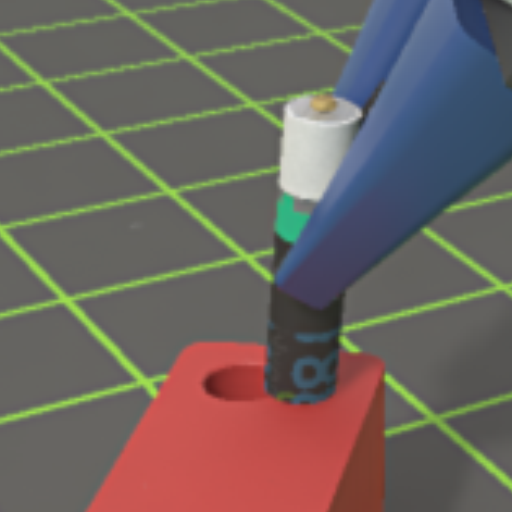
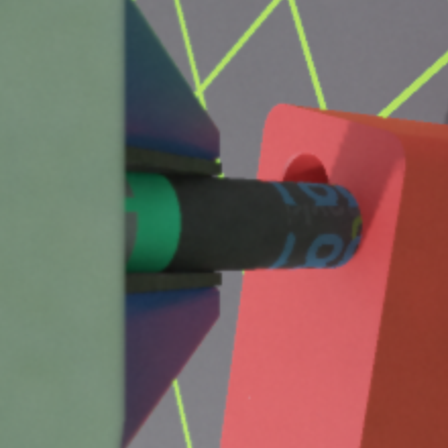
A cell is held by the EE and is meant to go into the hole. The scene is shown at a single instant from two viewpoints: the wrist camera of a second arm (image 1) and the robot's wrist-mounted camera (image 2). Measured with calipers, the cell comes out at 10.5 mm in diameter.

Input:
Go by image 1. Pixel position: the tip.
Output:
[299, 388]
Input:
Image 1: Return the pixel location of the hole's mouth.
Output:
[243, 381]
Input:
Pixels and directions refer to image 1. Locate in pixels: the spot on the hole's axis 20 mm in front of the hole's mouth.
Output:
[240, 257]
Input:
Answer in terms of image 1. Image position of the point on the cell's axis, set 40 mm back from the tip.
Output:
[321, 134]
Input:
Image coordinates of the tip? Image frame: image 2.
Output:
[335, 226]
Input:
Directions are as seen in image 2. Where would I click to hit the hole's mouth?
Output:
[302, 196]
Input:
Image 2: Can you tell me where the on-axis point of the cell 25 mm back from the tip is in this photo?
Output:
[155, 223]
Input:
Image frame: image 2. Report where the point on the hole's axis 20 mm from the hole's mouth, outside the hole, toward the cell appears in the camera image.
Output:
[158, 189]
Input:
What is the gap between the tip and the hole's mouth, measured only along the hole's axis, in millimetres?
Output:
0.5 mm
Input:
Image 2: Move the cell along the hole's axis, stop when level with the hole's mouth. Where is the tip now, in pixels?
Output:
[339, 226]
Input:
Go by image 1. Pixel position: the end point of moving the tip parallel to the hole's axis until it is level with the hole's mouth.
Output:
[299, 392]
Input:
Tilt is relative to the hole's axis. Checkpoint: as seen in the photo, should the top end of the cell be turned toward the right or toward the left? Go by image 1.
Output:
left
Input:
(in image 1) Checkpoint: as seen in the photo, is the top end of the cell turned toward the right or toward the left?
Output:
right
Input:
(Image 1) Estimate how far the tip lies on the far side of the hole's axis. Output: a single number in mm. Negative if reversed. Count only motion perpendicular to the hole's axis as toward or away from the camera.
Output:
-4.0
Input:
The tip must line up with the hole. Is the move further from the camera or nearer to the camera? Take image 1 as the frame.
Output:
Further
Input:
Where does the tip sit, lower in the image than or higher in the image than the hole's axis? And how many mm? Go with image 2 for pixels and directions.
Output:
Lower, 3.6 mm
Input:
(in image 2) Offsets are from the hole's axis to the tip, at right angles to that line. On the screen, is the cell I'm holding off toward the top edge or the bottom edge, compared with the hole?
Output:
bottom
